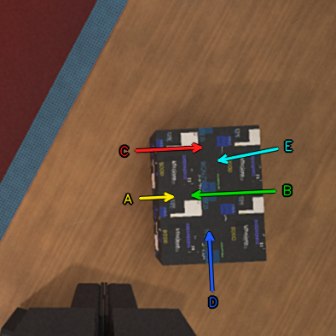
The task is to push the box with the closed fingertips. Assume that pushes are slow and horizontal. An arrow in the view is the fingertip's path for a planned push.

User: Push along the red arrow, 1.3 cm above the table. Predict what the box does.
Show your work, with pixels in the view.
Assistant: The push goes from (136, 150) to (200, 147).
In the view, it goes mostly right.
The center of mass is at (203, 195).
The push's line passes above the center of mass.
Pushing right, above the center of mass, turns it clockwise.
Answer: It slides, and turns clockwise by about 35° (seen from above).
